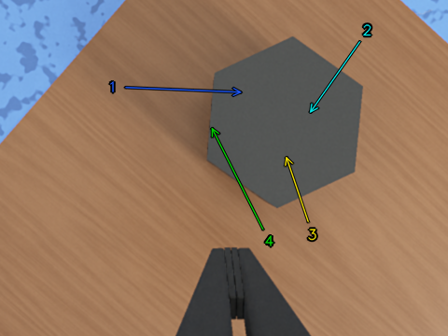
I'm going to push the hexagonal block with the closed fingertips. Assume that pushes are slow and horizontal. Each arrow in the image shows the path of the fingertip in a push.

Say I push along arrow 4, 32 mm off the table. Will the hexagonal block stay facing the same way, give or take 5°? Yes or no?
No

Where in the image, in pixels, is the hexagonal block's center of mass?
(278, 126)

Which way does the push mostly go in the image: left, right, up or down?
up

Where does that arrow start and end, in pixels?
From (263, 229) to (212, 128)
